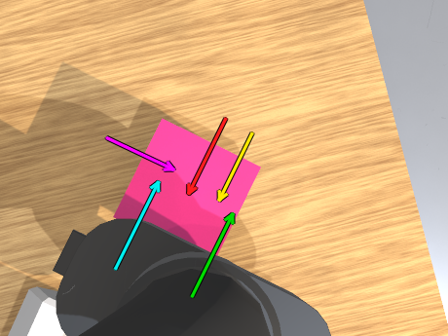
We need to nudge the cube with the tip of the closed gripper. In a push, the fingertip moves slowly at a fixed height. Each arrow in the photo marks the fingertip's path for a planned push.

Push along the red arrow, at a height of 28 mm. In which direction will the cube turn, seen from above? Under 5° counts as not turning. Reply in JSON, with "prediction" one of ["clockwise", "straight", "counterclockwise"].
{"prediction": "straight"}
